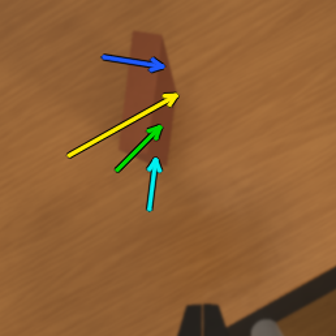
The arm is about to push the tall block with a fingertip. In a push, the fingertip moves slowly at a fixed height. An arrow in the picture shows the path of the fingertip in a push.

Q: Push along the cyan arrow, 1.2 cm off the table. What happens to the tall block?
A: It slides along with almost no turn.
